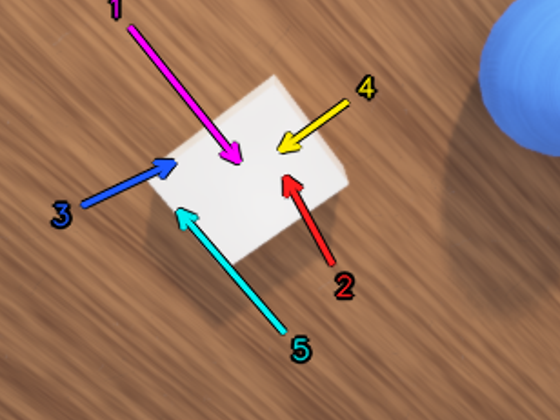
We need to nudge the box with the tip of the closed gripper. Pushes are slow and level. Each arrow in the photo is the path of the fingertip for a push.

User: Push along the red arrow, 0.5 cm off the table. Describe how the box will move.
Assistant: It slides, and turns counterclockwise by about 10° (seen from above).

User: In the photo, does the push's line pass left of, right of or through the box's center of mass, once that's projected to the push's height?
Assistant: Right of it

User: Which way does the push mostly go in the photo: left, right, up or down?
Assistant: up

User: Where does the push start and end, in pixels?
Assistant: From (331, 263) to (286, 178)
